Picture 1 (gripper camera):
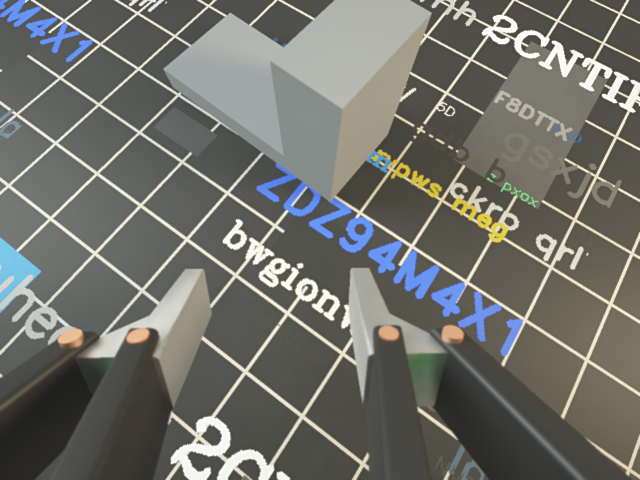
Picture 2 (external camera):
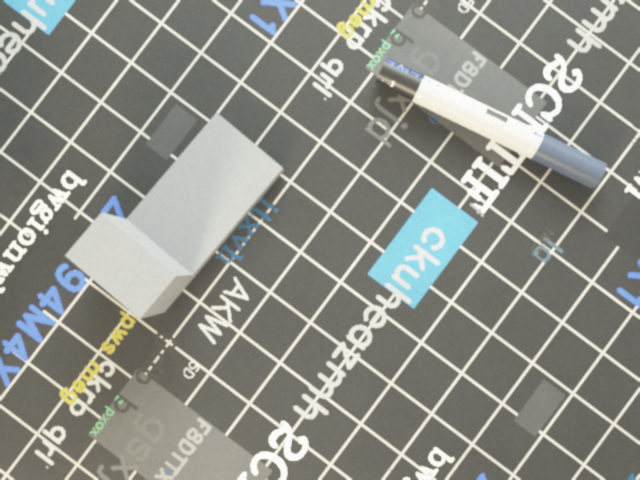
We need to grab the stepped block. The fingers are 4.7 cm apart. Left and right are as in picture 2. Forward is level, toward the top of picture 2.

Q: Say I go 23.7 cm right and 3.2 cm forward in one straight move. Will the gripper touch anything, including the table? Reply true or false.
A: true
